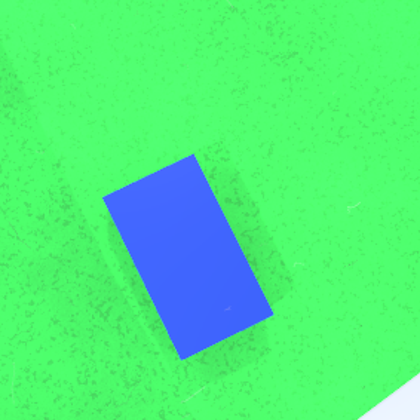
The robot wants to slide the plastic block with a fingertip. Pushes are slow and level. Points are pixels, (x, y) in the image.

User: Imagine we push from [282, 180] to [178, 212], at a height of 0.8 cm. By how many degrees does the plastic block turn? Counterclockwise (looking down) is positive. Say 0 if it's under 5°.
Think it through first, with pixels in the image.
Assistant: In the image, it goes mostly left.
The center of mass is at [185, 257].
The push's line passes above the center of mass.
Pushing left, above the center of mass, turns it counterclockwise.
Answer: 33
